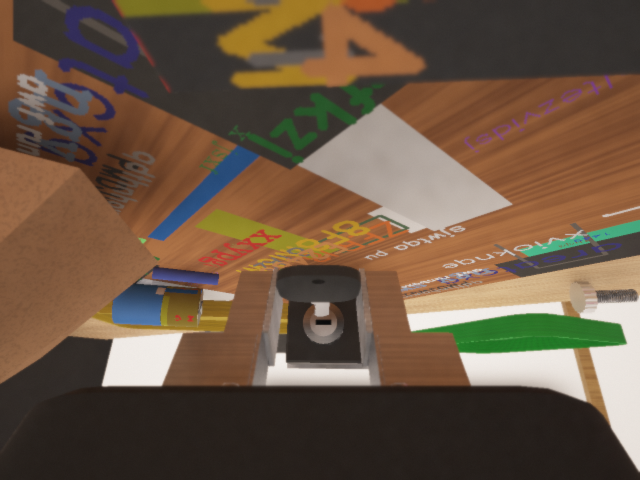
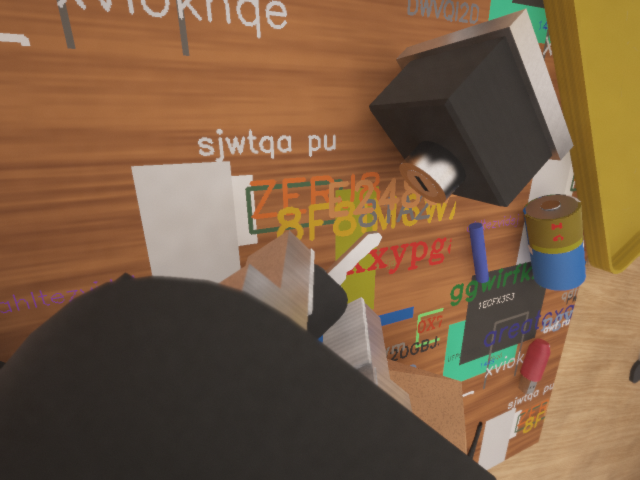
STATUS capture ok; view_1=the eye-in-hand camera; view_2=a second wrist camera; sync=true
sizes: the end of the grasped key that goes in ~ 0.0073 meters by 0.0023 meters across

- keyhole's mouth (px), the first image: (323, 322)
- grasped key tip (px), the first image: (320, 313)
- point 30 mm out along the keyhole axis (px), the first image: (321, 310)
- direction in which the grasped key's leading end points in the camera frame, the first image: [0.00, 0.46, 0.89]
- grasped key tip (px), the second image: (379, 233)
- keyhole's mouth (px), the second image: (421, 183)
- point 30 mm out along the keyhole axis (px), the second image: (364, 246)
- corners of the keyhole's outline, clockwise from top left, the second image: (414, 175), (419, 176), (429, 191), (424, 190)
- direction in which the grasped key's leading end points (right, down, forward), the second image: [0.72, -0.70, 0.00]
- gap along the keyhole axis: 23.3 mm
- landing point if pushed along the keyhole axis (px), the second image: (422, 185)
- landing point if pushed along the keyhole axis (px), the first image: (321, 322)
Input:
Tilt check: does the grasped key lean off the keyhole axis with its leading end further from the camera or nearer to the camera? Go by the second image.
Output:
nearer
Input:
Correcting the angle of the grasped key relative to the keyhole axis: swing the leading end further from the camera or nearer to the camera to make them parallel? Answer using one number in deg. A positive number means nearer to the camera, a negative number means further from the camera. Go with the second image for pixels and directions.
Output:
-3.2
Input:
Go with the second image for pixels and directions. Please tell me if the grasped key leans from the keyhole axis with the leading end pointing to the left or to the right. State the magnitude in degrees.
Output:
3.8° right
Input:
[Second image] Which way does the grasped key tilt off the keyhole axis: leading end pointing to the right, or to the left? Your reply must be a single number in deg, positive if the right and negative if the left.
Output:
3.8
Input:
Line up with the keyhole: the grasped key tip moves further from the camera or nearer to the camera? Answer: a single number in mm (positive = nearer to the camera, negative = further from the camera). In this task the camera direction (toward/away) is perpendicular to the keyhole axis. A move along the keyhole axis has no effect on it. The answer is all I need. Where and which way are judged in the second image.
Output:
0.5
